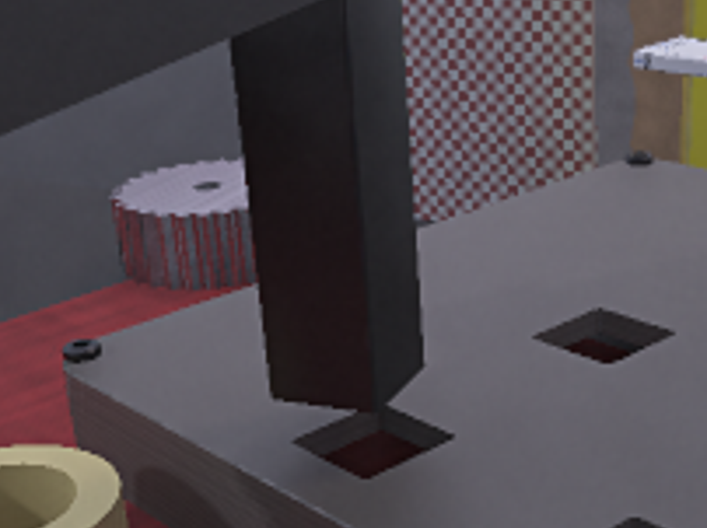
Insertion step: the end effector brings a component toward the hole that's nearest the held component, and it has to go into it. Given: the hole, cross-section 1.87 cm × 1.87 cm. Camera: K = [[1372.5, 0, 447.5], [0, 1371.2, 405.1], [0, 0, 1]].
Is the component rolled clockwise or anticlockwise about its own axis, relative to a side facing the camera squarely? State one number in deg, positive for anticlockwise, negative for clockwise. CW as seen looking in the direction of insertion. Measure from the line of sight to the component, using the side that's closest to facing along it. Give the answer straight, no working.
-29
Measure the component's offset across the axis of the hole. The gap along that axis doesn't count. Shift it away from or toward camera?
Toward
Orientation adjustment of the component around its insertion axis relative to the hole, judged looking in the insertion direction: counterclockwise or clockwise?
clockwise
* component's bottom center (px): (349, 381)
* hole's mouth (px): (372, 439)
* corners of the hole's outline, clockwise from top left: (288, 441), (379, 402), (458, 436), (365, 480)
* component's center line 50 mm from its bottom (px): (319, 54)
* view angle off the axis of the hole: 63 degrees
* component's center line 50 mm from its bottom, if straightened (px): (319, 54)
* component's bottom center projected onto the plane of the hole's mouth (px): (353, 431)
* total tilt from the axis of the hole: 0 degrees
